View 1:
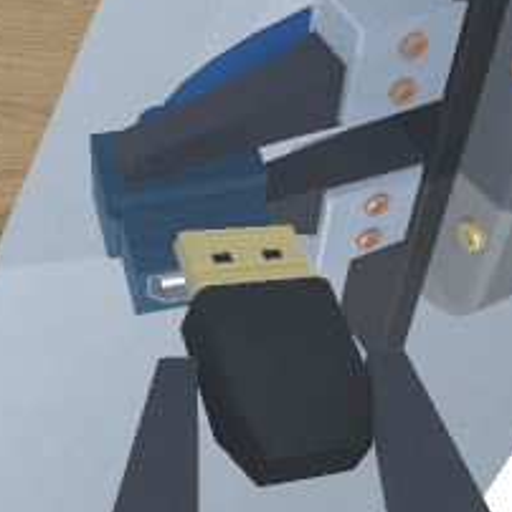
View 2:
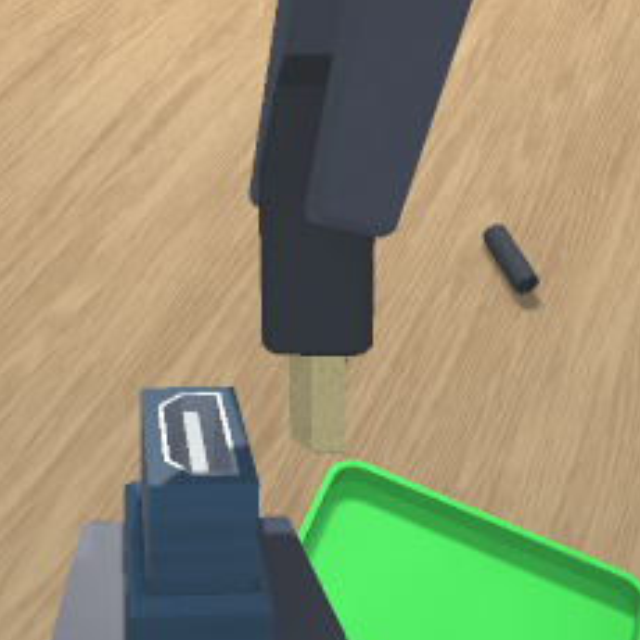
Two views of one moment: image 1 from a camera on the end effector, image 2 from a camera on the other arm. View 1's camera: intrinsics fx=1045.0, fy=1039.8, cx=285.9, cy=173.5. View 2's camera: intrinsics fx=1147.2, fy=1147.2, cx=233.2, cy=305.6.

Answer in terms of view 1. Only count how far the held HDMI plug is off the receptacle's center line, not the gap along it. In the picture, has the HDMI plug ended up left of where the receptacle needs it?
No
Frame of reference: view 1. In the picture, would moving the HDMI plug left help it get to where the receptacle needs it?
Yes
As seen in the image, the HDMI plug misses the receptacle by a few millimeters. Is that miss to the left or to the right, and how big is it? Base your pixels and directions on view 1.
To the right, 4.2 mm
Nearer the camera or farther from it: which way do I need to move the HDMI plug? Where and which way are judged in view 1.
Farther from it.
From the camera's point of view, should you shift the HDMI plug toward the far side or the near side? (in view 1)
The far side
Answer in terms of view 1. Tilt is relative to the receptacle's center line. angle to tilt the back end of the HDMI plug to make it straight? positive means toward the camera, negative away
+4°
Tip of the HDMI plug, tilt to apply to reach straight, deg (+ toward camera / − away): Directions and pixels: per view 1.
-4°
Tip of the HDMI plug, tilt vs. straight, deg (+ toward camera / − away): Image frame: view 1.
4°
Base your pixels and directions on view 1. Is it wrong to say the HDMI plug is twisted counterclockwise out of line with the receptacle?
Yes
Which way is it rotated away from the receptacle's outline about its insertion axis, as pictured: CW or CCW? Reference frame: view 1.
CW
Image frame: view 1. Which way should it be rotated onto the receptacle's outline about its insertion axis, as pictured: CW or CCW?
CCW
